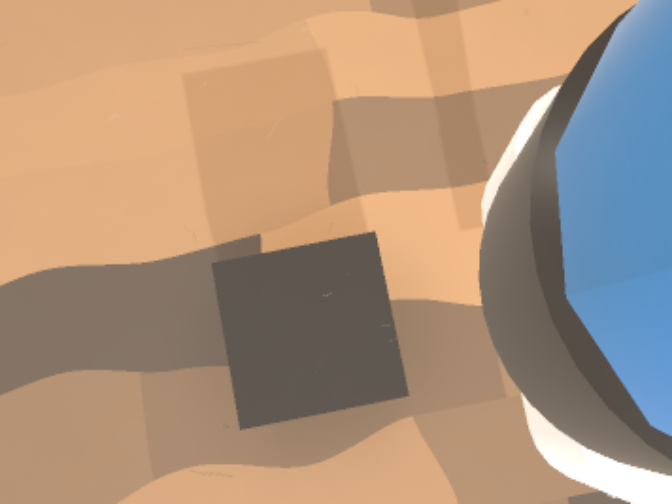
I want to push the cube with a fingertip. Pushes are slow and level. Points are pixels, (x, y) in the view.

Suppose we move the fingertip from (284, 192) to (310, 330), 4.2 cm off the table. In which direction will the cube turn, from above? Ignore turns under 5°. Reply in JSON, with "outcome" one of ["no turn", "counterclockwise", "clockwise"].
{"outcome": "no turn"}
